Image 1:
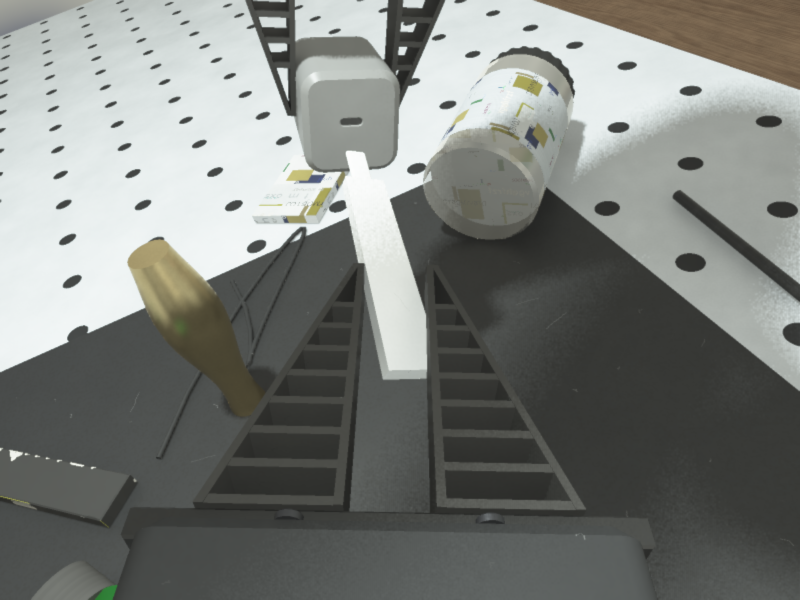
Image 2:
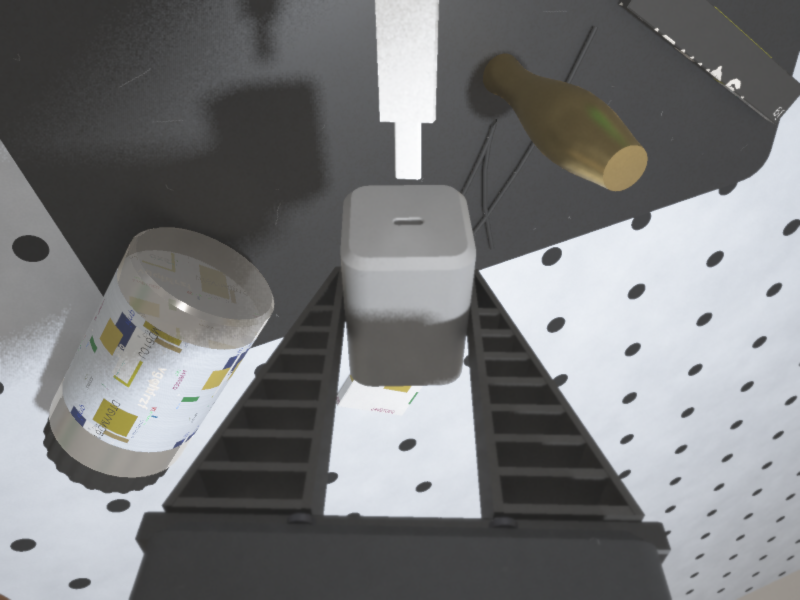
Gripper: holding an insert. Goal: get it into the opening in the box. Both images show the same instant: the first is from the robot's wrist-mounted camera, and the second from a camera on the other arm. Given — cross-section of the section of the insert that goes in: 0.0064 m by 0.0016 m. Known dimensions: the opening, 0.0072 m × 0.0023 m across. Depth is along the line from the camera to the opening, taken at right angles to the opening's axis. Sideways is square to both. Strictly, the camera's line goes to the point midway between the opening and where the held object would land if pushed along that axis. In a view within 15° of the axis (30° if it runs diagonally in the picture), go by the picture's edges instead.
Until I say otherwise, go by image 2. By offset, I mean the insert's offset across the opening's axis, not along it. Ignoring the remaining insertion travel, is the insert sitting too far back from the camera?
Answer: Yes.
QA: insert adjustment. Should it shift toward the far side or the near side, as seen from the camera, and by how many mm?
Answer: Near side, 8 mm
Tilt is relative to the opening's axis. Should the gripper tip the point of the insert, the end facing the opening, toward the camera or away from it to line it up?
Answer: Away from it
